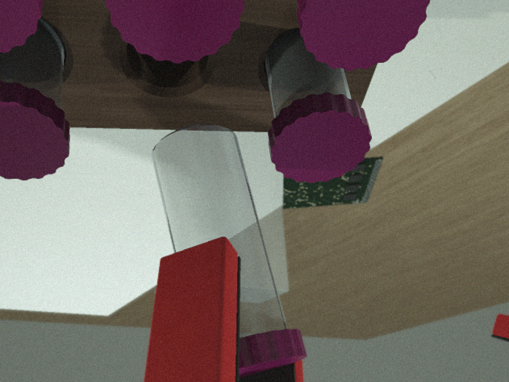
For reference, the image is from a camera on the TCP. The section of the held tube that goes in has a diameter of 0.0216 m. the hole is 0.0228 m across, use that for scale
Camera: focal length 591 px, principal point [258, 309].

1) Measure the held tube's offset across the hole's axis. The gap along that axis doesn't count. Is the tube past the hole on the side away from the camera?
No
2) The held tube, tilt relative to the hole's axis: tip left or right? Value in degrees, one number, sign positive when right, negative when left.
-9.2
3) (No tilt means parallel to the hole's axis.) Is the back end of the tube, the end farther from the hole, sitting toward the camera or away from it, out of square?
Away from it
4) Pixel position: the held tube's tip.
[193, 145]
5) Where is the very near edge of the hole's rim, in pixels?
[165, 23]
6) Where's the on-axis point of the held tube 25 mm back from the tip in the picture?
[217, 239]
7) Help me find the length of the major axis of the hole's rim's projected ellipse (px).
83 px
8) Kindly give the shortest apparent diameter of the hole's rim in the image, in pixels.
68 px
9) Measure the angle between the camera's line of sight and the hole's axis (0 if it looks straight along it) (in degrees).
39.1 deg
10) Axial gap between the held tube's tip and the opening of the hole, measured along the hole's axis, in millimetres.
35.2 mm
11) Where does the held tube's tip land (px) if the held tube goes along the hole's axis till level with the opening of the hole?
[186, 49]
